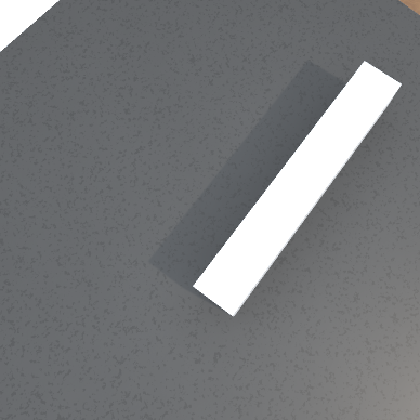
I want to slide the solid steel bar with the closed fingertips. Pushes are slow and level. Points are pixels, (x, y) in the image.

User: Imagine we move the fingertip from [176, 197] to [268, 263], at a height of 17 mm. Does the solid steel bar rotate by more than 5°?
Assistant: Yes

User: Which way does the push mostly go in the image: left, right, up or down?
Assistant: right
